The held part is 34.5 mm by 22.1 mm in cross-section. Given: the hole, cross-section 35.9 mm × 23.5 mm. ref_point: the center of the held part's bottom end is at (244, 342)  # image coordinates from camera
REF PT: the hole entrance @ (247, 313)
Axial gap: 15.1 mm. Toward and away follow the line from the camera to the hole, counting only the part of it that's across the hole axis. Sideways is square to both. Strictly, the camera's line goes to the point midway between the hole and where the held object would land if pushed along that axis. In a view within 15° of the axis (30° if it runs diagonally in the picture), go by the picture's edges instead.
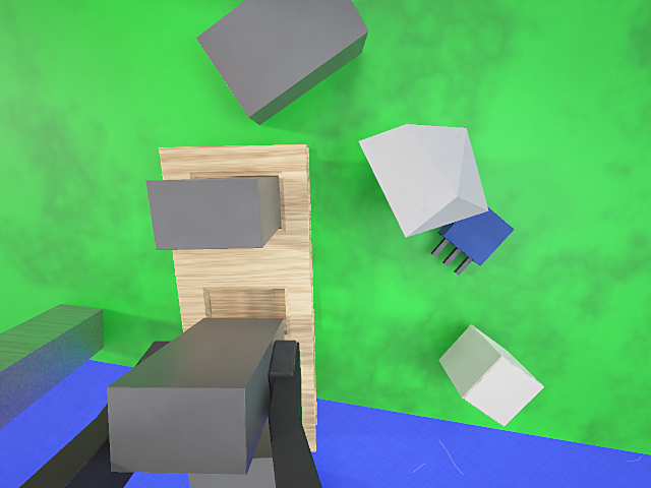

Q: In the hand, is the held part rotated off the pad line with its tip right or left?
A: Right
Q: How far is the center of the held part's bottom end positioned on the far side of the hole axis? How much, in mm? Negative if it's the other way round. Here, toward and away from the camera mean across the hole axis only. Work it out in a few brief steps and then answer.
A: Tip at (244, 342), hole at (247, 313)
Gap along the axis ≈ 15.1 mm
Pushed straight in, it lands at (252, 326)
Its miss has a component of 9.3 px away from the camera
Scale that way ≈ 1.93 px/mm
Offset = 9.3 / 1.93 = 4.8 mm
So: +4.8
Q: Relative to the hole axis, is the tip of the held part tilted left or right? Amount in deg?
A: 6° right
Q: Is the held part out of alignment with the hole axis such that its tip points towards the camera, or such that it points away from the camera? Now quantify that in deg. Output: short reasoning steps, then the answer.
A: If it were straight, the held part would be seen about 33° from end-on
It's seen about 26° from end-on
Its back end leans 33 - 26 = 7° towards the camera, so its tip points away from the camera
So: 7° away
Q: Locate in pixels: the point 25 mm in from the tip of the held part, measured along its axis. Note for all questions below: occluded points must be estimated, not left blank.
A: (223, 369)
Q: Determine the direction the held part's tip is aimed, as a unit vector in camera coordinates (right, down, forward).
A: [0.03, -0.06, 1.00]
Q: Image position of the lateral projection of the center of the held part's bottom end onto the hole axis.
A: (239, 329)
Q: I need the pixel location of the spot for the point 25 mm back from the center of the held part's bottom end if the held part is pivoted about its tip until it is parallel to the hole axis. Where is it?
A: (226, 380)
